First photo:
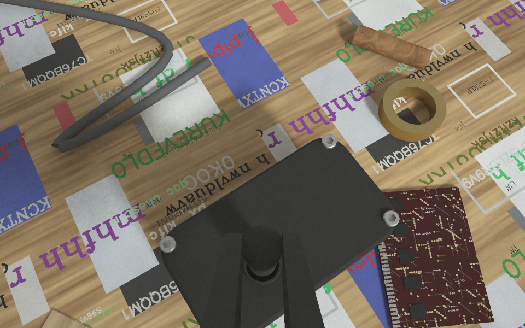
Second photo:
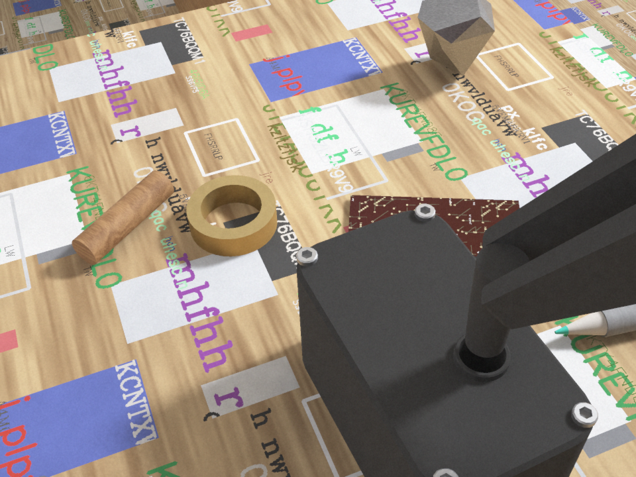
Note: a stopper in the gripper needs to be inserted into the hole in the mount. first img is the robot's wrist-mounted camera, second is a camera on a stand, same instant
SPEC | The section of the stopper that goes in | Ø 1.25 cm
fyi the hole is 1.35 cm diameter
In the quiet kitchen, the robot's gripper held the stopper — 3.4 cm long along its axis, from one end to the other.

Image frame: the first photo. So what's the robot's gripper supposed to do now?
It's lined up and straight, so push it straight in.
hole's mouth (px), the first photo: (262, 264)
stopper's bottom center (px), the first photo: (262, 261)
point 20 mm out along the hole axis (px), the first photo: (262, 255)
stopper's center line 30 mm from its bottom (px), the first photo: (262, 247)
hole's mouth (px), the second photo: (482, 352)
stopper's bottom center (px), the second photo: (484, 340)
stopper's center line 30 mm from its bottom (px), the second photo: (501, 272)
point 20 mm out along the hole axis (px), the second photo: (492, 310)
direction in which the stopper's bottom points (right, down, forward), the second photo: [0.02, 0.67, 0.74]
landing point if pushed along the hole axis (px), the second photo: (482, 352)
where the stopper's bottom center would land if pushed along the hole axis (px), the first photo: (262, 264)
